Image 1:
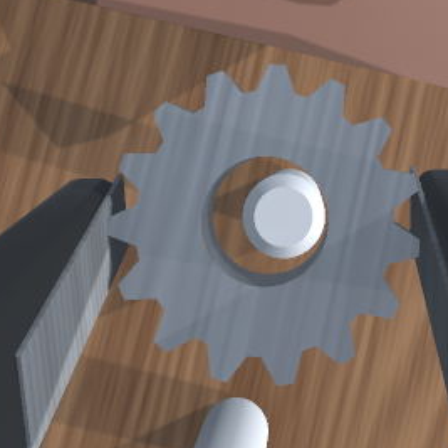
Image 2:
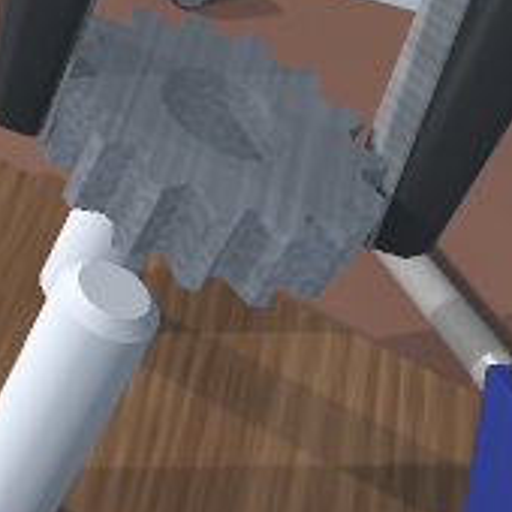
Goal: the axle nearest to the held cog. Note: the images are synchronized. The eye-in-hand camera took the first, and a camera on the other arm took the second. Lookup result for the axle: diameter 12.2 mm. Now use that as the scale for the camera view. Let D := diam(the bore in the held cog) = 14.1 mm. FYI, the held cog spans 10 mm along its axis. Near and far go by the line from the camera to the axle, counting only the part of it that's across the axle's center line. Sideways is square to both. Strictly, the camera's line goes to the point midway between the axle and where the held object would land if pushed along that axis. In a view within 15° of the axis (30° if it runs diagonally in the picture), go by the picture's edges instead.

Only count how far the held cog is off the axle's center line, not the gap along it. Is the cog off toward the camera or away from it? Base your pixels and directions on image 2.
toward
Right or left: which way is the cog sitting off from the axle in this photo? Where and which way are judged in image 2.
right
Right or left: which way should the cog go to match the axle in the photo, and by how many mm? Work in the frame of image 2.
Left, 1.6 mm
